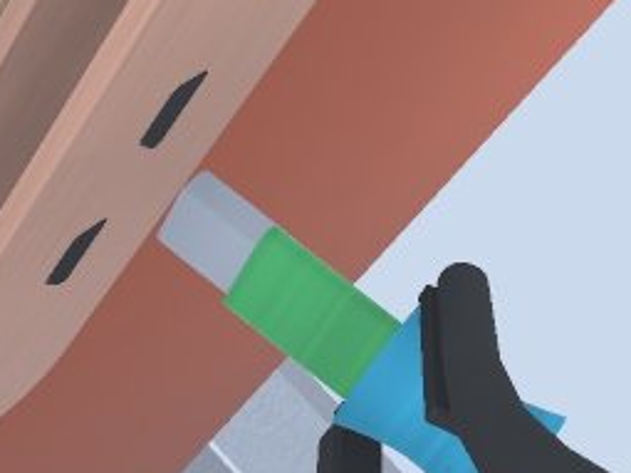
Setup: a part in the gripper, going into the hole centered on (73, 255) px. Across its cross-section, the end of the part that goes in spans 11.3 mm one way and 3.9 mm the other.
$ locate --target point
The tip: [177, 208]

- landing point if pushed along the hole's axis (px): [141, 170]
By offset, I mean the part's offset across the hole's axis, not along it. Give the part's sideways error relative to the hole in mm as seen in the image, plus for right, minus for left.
+13 mm
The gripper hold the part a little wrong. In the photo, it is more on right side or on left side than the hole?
Right side
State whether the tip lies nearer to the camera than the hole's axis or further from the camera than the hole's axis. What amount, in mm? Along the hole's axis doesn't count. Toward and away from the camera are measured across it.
nearer, 7 mm
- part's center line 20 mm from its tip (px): [310, 312]
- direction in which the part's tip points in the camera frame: [-0.79, -0.61, 0.11]
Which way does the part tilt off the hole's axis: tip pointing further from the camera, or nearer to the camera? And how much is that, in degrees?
0°
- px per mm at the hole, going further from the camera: 2.5
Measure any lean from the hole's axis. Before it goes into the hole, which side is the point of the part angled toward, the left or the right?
It's angled toward the left.
